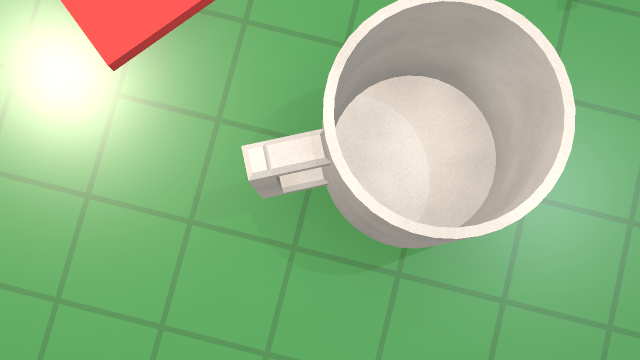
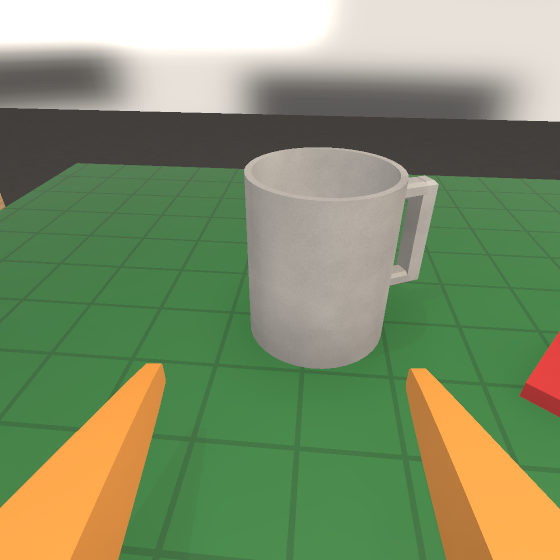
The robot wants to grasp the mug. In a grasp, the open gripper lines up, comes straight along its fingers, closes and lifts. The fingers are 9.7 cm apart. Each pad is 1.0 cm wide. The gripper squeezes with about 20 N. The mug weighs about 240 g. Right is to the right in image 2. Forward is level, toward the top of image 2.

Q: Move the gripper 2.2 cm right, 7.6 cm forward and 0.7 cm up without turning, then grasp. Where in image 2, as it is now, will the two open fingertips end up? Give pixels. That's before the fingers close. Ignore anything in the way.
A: (235, 260) and (413, 262)

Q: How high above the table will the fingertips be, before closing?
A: 4.8 cm

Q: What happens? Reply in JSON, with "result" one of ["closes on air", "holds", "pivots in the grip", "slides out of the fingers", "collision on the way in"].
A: {"result": "holds"}

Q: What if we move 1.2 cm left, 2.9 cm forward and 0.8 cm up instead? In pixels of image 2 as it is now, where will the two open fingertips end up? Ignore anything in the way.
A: (148, 311) and (366, 314)

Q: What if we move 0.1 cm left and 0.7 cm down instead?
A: (163, 383) and (402, 387)

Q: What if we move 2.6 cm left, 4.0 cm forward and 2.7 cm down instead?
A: (138, 351) and (327, 355)

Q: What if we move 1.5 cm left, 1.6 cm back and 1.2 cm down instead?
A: (119, 424) and (372, 429)

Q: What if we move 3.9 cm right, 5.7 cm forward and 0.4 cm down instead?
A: (265, 296) and (452, 299)

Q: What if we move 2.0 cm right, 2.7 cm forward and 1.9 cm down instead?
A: (224, 358) and (428, 362)

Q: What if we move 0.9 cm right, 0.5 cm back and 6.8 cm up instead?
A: (157, 222) and (481, 227)
